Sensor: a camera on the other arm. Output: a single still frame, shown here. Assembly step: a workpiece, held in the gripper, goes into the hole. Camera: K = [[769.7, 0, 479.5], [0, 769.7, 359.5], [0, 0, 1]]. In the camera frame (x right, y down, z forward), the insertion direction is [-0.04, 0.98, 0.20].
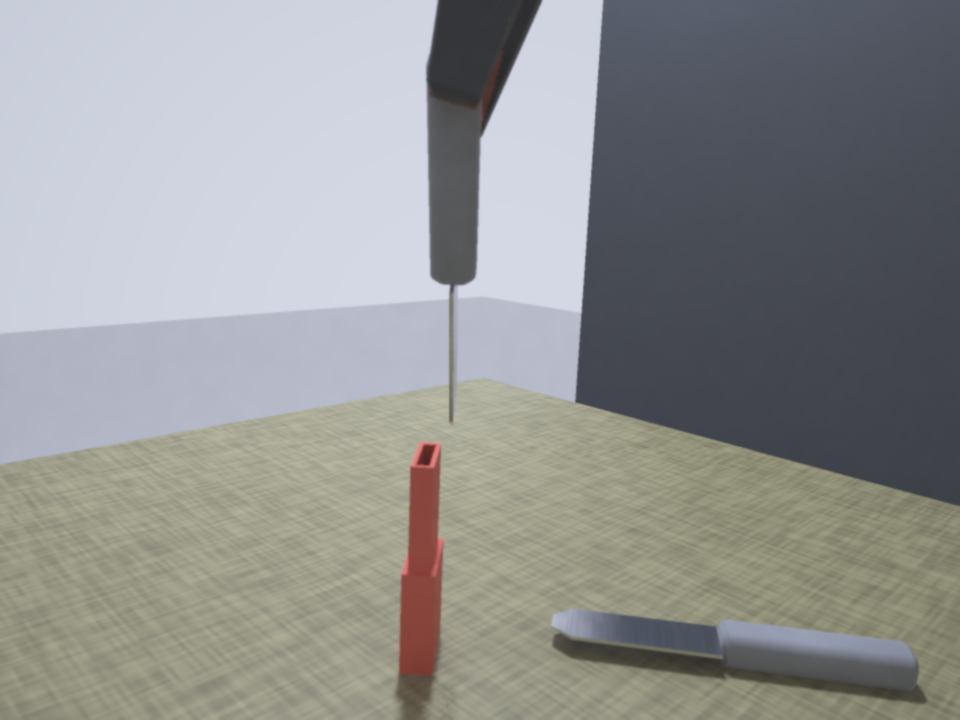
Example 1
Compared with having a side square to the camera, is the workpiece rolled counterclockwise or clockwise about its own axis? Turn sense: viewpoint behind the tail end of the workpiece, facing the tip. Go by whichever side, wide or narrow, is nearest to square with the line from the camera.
Clockwise

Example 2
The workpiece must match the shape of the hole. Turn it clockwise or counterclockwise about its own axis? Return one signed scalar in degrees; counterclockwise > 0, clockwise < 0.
-0.9
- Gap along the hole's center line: 11.4 mm
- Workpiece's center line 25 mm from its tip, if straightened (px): (455, 351)

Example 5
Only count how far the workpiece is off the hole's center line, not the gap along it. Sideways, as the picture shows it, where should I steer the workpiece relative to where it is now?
Further left

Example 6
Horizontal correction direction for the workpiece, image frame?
left
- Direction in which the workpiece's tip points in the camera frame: [-0.03, 0.76, 0.65]

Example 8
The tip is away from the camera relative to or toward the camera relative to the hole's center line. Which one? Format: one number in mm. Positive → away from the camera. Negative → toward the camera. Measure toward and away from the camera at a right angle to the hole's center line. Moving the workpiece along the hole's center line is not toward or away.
9.6

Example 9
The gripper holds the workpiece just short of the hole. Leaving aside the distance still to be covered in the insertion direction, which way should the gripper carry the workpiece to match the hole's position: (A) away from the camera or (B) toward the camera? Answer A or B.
B
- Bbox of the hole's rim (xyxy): [415, 443, 436, 465]

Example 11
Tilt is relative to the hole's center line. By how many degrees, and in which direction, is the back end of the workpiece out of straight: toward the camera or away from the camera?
28.8°, toward the camera

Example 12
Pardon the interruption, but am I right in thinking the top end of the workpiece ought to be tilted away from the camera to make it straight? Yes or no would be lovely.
Yes
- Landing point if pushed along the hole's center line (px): (452, 446)

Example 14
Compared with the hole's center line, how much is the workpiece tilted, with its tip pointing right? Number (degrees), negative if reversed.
1.8
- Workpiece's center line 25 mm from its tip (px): (453, 366)
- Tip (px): (453, 417)
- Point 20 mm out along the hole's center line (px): (428, 400)
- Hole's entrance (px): (426, 454)
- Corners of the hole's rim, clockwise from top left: (423, 443), (436, 444), (429, 465), (415, 464)
